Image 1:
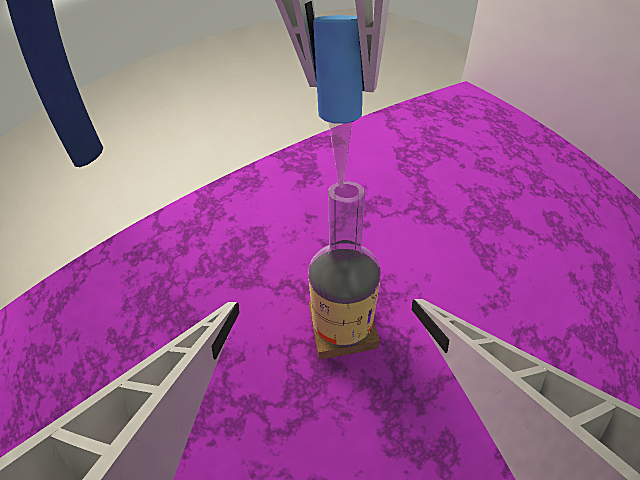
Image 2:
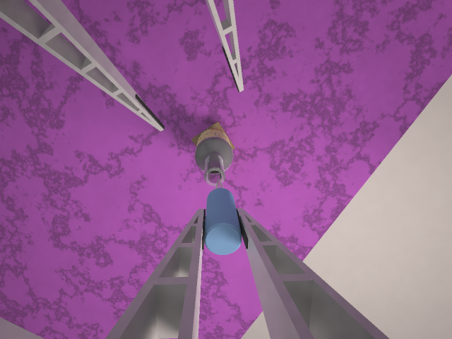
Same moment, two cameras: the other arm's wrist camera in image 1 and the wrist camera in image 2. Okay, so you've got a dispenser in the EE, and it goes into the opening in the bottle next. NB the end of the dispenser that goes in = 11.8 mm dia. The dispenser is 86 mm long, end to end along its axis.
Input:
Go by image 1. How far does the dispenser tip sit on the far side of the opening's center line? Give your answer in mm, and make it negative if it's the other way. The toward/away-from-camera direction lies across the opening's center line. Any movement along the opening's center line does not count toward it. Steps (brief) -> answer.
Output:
Image 1: tip at (340, 186), opening at (346, 190)
Image 2: tip at (219, 179), opening at (214, 177)
Let g be the gap along the axis, d the offset away from image 1's camera, and s the offset to the right in image 1
s ≈ -3.1 mm
In image 1 it looks 2.1 mm out along the axis: 0.83 g + 0.56 d + 0.01 s = 2.1
In image 2 it looks 2.3 mm out along the axis: 0.4 g + 0.87 d + 0.29 s = 2.3
Solving: g = 0.1 mm, d = 3.6 mm
=> +3.6

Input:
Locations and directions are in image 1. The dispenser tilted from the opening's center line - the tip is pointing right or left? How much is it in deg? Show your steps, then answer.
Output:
Tip at (340, 186)
50 mm back along its center line: (339, 97)
If it were straight, that would be at (340, 95)
The difference has a component of 0.8 px left
At about 2.24 px/mm, that's 0.8 / 2.24 = 0.4 mm
Its tail end leans asin(0.4 / 50) = 0° that way
=> 0°

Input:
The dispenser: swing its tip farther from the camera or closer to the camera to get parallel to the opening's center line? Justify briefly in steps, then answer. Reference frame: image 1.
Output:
Tip at (340, 186)
50 mm back along its center line: (339, 97)
If it were straight, that would be at (340, 95)
The difference has a component of 1.8 px closer to the camera
At about 0.65 px/mm, that's 1.8 / 0.65 = 2.8 mm
Its tail end leans asin(2.8 / 50) = 3° that way, so its tip points farther from the camera
=> closer

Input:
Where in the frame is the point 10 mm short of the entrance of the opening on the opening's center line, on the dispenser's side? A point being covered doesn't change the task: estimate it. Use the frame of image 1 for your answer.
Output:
(346, 174)

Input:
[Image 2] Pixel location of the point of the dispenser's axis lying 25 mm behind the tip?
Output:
(219, 190)

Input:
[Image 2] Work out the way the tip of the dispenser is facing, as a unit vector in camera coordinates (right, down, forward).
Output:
[-0.01, -0.29, 0.96]

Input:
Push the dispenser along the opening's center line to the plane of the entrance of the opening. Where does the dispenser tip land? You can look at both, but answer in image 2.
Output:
(219, 179)

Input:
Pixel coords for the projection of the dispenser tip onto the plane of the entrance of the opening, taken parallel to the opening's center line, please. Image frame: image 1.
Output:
(340, 187)
